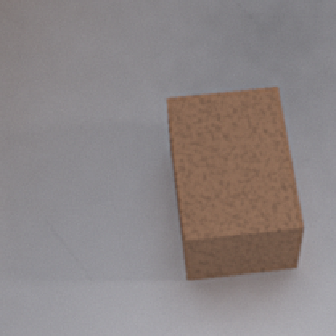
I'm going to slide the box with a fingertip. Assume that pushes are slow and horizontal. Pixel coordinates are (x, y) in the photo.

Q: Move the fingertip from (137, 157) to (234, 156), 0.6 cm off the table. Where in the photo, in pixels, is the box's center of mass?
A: (232, 184)

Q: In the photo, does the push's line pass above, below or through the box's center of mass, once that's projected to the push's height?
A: Above it

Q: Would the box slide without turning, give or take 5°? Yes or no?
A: No
